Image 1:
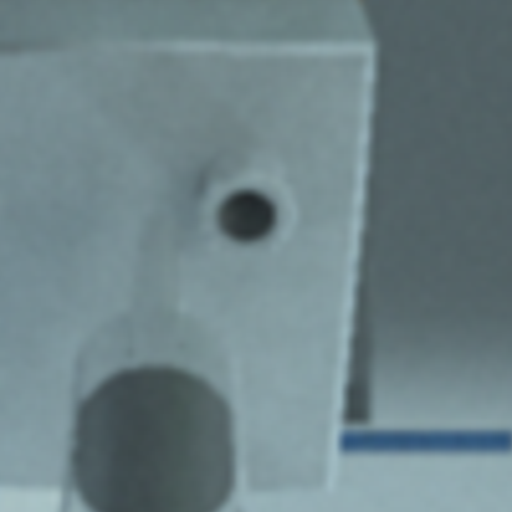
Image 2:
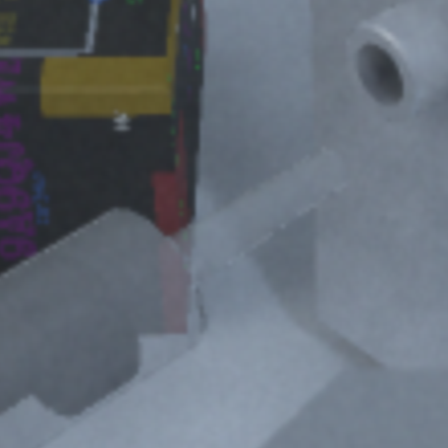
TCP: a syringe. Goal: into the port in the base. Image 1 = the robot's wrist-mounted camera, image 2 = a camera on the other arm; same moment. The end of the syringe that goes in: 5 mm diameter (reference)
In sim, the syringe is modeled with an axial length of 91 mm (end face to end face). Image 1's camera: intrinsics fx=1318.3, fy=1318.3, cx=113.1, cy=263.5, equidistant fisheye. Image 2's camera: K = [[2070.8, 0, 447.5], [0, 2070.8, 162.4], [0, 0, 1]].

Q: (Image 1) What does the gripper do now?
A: Shift the syringe 8.9 mm right and 1.7 mm to the far side. Then slide it straight in.

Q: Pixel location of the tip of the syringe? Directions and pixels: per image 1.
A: [159, 229]

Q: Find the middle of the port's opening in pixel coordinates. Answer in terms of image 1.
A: [246, 216]

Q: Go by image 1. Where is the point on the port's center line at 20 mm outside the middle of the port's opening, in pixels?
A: [256, 328]

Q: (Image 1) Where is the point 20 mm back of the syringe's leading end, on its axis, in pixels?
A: [156, 354]

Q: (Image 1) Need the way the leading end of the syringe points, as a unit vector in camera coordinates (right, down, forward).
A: [0.04, -0.57, 0.82]

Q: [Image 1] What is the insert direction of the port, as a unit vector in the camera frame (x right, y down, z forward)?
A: [0.04, -0.54, 0.84]

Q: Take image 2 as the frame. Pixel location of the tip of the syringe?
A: [333, 167]

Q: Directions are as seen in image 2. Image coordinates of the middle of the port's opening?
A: [379, 74]

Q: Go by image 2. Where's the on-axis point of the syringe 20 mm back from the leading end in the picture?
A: [174, 266]

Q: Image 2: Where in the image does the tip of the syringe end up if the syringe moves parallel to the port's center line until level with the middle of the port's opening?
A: [370, 146]

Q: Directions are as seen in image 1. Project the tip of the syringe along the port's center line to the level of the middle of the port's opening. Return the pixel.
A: [159, 205]

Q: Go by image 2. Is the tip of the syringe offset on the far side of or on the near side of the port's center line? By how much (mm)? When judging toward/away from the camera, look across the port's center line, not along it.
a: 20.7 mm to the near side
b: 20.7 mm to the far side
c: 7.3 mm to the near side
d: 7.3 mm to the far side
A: d

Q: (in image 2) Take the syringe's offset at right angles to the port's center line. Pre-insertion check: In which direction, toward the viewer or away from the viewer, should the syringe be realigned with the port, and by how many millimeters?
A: Toward the viewer, 7.3 mm
